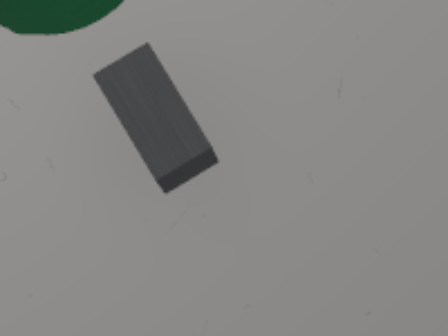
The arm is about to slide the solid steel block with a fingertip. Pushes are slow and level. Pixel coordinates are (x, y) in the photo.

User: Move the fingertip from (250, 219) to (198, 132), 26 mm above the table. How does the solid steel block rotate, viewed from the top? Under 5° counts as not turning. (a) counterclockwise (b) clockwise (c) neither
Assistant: a
